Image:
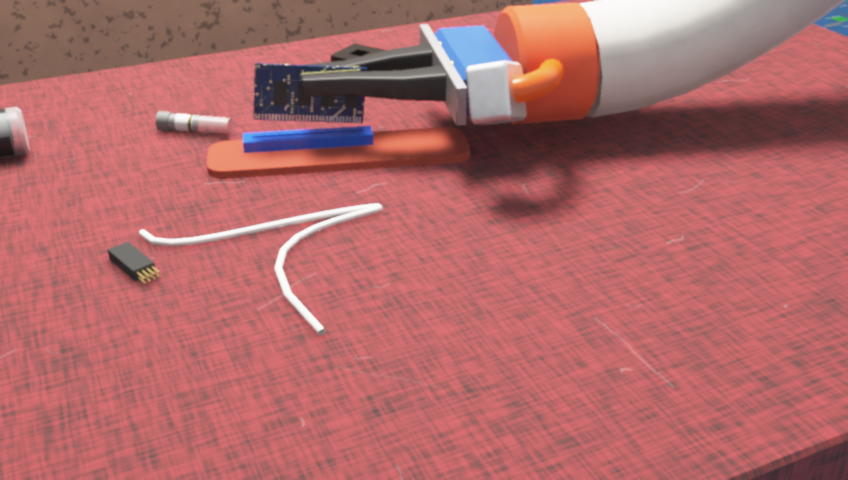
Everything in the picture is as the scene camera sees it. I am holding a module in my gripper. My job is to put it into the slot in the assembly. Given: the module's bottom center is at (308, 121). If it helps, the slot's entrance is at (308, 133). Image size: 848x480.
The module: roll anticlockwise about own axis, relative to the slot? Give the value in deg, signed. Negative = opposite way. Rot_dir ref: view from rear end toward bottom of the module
2
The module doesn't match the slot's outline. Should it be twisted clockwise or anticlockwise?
clockwise
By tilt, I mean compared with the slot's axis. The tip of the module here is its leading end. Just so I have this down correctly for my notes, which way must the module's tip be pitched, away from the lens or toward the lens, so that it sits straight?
Away
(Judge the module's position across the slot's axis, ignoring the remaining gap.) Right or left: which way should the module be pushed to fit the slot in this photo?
It should be pushed to the left.
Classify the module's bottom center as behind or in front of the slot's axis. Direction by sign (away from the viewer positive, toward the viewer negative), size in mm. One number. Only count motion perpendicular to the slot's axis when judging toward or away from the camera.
3
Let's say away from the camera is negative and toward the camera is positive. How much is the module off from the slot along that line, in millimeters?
-3 mm
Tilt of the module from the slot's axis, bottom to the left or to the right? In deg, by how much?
Left, 6°
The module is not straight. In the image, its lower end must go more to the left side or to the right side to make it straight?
right
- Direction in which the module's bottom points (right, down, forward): [-0.10, 0.90, 0.43]
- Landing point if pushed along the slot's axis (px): (309, 131)
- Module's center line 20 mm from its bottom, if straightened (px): (306, 89)
